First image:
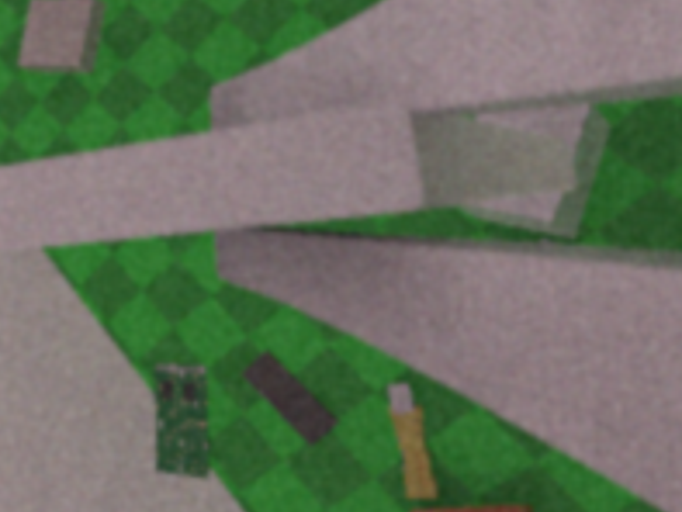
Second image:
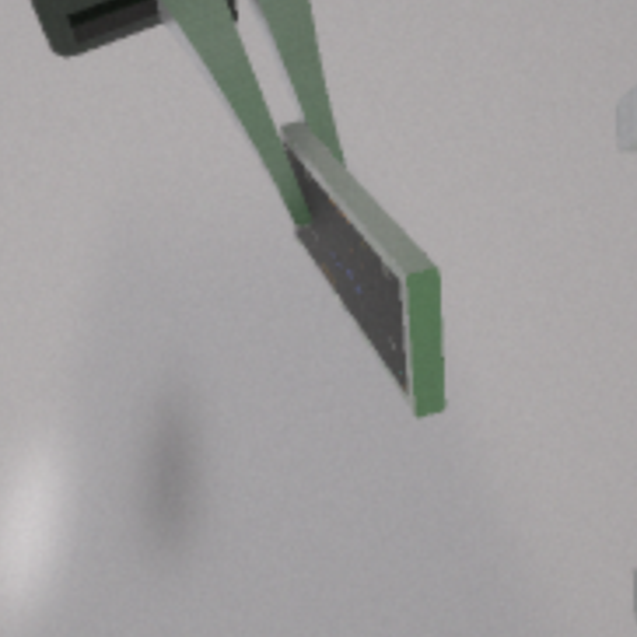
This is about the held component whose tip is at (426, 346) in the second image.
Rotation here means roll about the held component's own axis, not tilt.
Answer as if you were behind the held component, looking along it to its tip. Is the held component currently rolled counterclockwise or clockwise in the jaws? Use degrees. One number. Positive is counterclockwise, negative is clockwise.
7

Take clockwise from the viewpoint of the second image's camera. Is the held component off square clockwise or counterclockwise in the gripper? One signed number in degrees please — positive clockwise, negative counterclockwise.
7
